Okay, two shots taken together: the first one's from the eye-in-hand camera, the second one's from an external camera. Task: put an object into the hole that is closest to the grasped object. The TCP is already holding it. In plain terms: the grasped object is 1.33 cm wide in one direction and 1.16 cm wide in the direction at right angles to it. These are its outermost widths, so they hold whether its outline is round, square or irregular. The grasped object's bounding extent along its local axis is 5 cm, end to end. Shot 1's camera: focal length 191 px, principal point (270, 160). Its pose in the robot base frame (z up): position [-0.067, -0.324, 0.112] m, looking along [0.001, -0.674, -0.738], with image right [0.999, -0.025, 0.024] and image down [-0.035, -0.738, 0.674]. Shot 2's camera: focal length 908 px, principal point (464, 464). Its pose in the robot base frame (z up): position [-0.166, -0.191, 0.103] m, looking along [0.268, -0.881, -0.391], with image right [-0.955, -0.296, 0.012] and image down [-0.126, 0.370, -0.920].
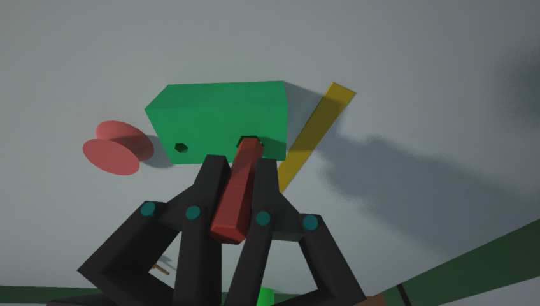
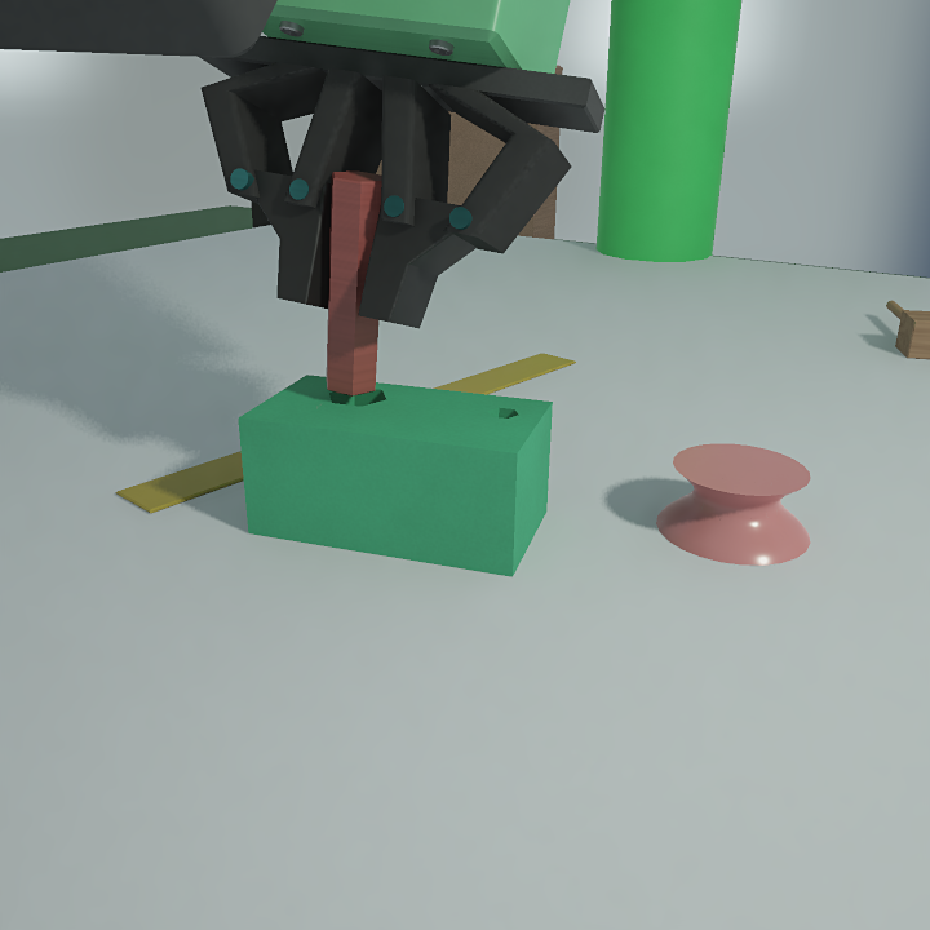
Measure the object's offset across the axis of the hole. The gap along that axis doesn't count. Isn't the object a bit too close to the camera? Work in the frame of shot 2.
Yes
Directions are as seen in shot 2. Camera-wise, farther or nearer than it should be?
Nearer
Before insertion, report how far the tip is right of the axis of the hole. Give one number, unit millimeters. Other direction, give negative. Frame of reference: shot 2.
-2
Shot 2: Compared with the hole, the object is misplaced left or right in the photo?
Left
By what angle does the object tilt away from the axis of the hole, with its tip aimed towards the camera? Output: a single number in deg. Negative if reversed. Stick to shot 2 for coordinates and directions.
-5
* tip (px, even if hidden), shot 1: (251, 146)
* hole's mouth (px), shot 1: (250, 145)
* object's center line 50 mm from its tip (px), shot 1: (227, 236)
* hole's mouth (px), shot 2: (357, 396)
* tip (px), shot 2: (350, 386)
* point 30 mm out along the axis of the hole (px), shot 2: (353, 275)
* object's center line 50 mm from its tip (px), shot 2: (358, 176)
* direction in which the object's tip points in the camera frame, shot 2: [-0.10, 0.88, 0.46]
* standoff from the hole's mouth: 3 mm
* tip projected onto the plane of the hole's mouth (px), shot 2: (350, 398)
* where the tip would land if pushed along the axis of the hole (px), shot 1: (251, 143)
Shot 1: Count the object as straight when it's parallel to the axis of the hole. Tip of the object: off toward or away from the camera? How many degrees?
Away, 2°
